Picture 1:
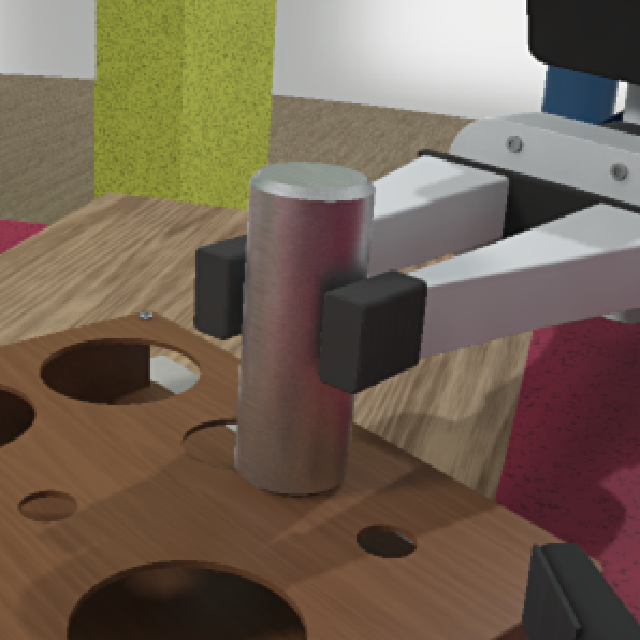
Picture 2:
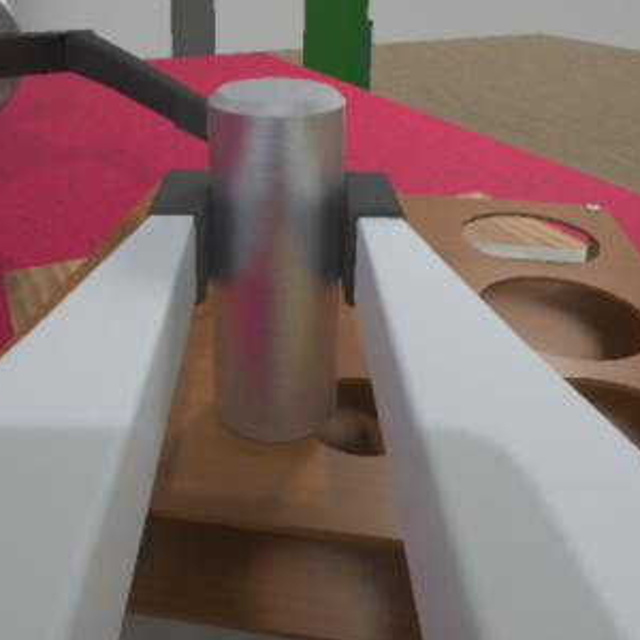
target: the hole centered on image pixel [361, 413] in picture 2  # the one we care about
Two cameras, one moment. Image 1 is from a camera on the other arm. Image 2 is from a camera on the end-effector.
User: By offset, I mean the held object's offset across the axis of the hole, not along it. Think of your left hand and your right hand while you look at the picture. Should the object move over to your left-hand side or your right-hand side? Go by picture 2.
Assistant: It should move over to the right-hand side.
